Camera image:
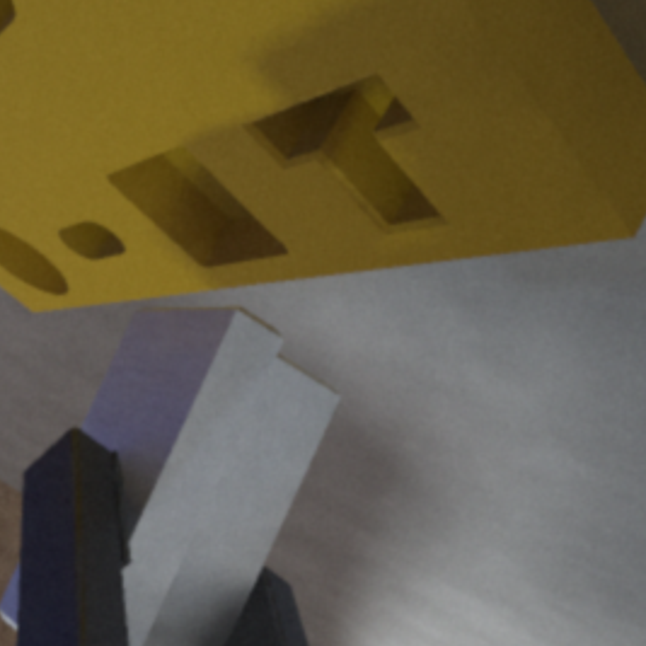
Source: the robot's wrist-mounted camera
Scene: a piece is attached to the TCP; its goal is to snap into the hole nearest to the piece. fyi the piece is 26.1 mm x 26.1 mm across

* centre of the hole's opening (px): (361, 168)
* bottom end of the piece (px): (254, 348)
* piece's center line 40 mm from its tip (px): (134, 609)
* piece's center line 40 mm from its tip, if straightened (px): (106, 595)
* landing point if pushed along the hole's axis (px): (374, 148)
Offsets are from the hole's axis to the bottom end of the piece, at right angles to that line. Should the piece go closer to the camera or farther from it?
Farther
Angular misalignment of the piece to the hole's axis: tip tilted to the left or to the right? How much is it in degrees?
left, 6.1°
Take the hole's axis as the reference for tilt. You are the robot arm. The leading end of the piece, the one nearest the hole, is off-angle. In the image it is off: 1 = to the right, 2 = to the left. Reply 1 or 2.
2
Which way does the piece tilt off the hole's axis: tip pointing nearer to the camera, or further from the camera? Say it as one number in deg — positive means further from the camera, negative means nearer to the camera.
-7.1
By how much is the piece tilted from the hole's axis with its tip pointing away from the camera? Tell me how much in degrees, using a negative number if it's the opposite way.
-7.1
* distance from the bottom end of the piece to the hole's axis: 5.6 mm
